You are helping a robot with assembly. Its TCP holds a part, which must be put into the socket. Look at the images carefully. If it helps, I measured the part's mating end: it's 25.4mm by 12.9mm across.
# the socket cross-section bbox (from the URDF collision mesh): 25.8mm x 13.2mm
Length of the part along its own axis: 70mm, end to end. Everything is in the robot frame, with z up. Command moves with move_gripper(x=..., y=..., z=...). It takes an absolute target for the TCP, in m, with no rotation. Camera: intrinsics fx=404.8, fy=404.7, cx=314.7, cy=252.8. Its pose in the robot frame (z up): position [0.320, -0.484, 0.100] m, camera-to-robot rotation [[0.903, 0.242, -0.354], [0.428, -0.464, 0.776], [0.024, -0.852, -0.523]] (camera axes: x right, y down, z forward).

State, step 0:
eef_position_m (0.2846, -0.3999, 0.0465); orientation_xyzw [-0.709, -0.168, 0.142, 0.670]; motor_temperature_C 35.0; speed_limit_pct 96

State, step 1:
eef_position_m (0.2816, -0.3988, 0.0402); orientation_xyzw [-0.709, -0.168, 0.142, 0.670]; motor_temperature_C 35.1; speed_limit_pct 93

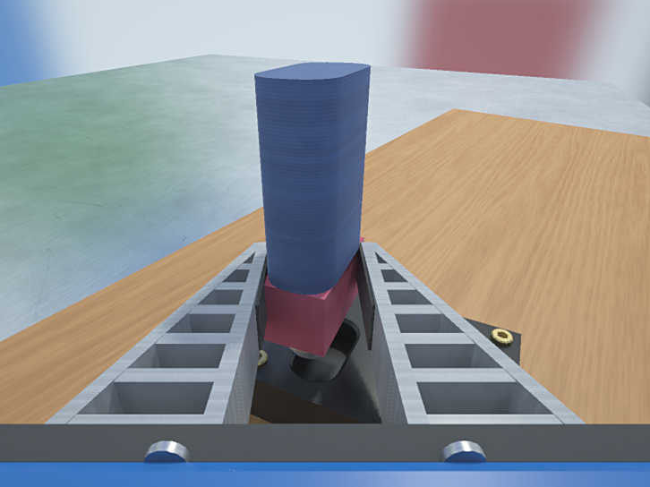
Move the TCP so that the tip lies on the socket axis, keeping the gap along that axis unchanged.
move_gripper(x=0.2843, y=-0.3977, z=0.0402)
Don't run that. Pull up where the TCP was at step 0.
(0.2846, -0.3999, 0.0465)
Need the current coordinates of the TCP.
(0.2816, -0.3988, 0.0402)
